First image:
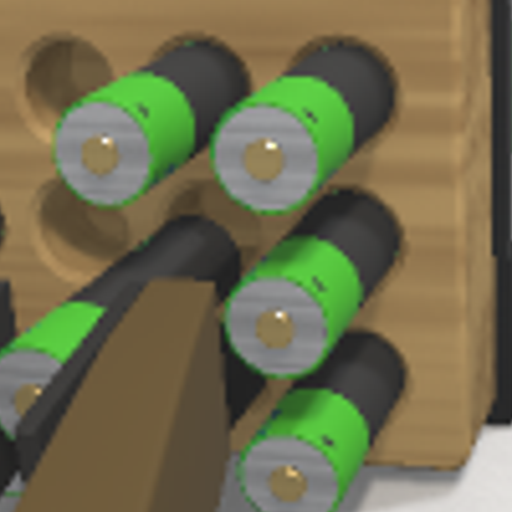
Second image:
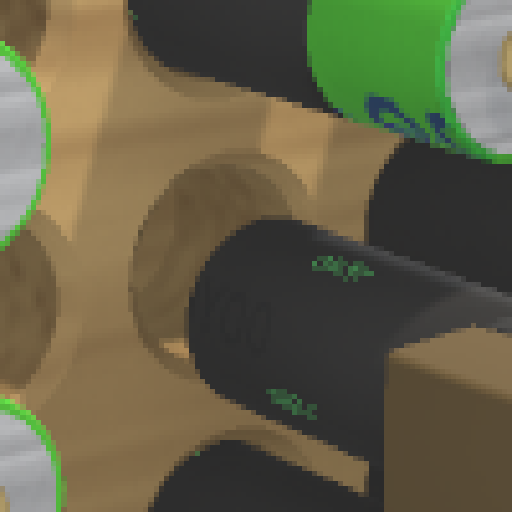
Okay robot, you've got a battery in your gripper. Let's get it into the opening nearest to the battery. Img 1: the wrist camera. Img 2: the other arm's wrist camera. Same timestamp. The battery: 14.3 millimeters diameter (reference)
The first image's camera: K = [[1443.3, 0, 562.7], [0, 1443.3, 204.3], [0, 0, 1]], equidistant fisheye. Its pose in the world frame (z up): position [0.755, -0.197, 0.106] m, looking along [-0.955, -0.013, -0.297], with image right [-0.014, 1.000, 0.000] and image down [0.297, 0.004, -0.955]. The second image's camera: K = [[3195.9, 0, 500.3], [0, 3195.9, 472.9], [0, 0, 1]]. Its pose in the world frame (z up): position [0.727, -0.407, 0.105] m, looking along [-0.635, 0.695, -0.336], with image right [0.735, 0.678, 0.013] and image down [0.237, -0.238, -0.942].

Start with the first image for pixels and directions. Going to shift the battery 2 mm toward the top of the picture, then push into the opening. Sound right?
Yes. It's already straight, so go ahead.
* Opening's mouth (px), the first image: (207, 236)
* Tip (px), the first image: (197, 260)
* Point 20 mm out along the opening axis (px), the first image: (156, 282)
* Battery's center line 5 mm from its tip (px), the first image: (184, 272)
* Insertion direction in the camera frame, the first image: [0.13, -0.29, 0.95]
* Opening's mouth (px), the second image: (227, 267)
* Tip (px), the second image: (264, 310)
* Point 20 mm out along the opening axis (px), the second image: (397, 329)
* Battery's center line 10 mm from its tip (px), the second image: (345, 343)
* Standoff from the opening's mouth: 4 mm
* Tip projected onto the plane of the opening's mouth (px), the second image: (228, 297)
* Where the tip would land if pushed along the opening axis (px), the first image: (208, 250)
